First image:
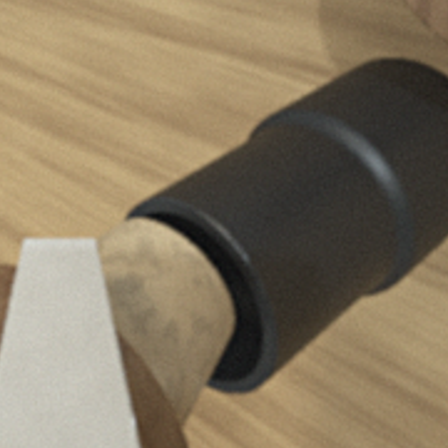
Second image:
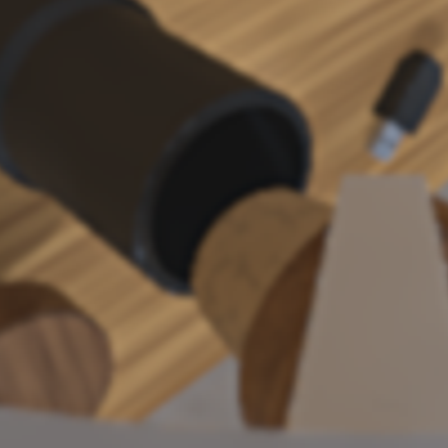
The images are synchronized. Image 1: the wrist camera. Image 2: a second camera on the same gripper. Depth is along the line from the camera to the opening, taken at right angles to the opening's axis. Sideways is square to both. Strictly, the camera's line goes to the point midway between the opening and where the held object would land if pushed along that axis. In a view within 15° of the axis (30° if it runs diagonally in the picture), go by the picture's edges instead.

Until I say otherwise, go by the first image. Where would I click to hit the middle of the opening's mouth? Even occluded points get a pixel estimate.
[189, 295]
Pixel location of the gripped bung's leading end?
[168, 283]
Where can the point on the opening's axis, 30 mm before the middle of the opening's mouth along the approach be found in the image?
[73, 378]
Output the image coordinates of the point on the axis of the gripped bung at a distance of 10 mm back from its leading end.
[135, 319]
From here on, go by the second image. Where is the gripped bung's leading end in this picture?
[262, 264]
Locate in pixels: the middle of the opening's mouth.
[232, 197]
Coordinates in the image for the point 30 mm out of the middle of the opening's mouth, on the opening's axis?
[368, 283]
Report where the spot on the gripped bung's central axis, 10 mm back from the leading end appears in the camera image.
[299, 290]
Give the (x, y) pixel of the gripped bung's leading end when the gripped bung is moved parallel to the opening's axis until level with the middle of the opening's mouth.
[229, 241]
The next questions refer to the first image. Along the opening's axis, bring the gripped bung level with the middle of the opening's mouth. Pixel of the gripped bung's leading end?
[198, 262]
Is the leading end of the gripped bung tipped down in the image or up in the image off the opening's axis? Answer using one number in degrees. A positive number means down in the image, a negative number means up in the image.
-11
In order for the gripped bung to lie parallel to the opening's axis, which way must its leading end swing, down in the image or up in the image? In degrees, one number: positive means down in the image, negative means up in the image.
11
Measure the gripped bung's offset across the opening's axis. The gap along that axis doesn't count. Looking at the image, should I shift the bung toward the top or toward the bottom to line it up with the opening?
Shift it toward the bottom of the image.
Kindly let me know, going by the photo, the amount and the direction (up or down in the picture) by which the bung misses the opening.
Up, 3.9 mm
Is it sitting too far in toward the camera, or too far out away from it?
Too far in toward the camera
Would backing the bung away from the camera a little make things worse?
No
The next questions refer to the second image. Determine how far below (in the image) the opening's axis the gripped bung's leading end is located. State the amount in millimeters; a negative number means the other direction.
6.5
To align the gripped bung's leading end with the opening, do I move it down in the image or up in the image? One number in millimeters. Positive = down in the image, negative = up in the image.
-6.5
